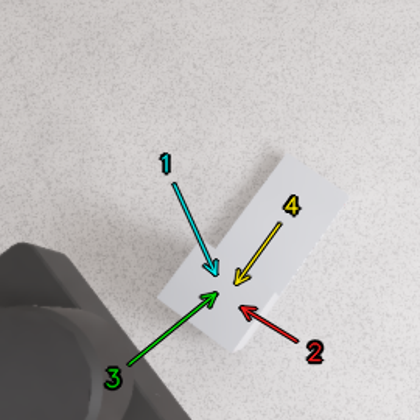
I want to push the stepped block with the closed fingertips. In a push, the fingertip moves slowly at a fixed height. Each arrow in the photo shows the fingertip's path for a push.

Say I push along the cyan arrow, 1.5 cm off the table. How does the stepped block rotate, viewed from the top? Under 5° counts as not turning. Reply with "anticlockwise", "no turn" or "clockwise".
anticlockwise
